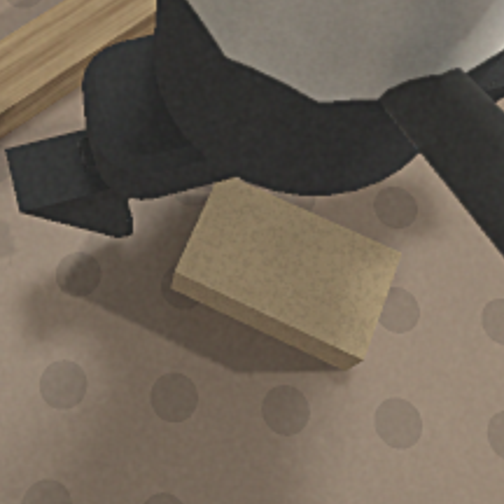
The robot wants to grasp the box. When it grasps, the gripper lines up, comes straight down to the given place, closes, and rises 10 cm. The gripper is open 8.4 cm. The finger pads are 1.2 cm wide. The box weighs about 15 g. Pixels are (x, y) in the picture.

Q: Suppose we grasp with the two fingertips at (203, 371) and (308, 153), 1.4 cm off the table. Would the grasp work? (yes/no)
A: yes
